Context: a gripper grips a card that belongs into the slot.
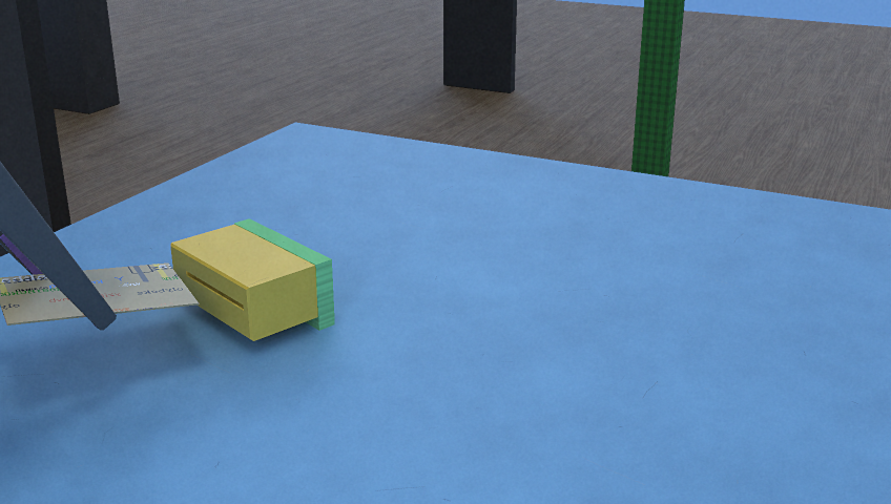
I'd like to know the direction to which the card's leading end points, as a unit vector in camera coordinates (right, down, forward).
[0.87, -0.08, 0.49]
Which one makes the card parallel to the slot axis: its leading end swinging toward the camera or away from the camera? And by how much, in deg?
Away, 9 deg
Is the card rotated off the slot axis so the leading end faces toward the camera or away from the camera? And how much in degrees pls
Toward, 9 deg
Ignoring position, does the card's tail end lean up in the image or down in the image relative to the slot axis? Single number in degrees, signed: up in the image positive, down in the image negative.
12
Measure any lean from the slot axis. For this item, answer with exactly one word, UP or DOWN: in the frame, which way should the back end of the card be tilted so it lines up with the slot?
DOWN
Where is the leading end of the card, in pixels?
(183, 282)
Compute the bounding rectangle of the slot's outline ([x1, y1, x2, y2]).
[186, 271, 242, 309]
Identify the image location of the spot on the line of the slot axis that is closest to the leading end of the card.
(184, 299)
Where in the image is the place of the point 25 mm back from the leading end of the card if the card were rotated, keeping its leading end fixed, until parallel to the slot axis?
(137, 297)
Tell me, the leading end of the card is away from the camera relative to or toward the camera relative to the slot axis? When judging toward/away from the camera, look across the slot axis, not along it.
Toward
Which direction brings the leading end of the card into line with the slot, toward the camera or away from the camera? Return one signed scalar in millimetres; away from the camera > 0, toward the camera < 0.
4.8
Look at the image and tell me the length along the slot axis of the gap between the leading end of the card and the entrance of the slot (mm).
16.8 mm
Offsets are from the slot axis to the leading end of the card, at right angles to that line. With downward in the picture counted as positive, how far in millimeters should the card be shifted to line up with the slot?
+8.2 mm
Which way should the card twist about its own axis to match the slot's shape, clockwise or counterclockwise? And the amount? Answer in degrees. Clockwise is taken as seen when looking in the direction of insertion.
Counterclockwise, 1 deg
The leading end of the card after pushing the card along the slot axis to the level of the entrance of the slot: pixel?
(212, 273)
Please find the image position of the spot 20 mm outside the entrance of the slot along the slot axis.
(179, 301)
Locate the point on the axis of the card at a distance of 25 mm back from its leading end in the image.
(132, 287)
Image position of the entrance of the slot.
(213, 290)
